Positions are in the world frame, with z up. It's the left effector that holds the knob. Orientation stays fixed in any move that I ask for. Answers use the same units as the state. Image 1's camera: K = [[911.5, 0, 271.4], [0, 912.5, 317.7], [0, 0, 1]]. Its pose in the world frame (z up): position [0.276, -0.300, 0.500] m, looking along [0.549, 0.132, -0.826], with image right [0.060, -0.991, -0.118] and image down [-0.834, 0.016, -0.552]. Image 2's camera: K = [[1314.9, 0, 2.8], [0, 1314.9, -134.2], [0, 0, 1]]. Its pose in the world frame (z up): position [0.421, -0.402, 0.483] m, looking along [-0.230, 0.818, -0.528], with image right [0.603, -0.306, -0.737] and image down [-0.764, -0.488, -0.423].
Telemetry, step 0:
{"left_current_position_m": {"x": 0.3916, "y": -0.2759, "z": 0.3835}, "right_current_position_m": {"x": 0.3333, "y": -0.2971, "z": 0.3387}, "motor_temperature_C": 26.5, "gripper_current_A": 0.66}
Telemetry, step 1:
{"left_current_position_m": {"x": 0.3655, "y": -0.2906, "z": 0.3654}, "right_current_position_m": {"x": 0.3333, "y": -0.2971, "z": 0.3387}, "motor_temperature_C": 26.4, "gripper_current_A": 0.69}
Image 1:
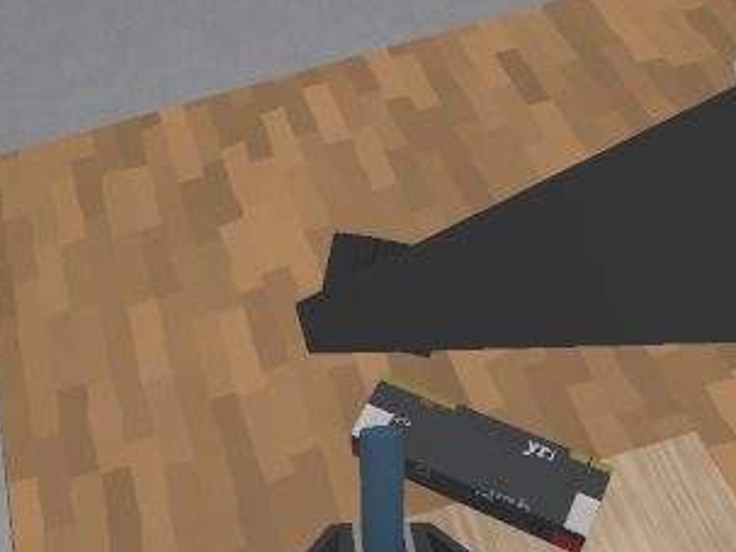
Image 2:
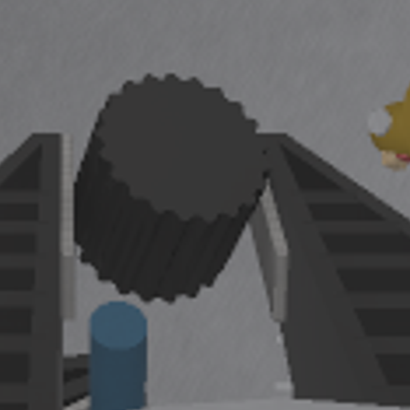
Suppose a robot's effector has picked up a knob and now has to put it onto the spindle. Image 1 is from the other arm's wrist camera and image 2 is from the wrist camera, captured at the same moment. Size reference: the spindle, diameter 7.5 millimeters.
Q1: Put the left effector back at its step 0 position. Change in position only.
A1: {"x": 0.0261, "y": 0.0147, "z": 0.0181}
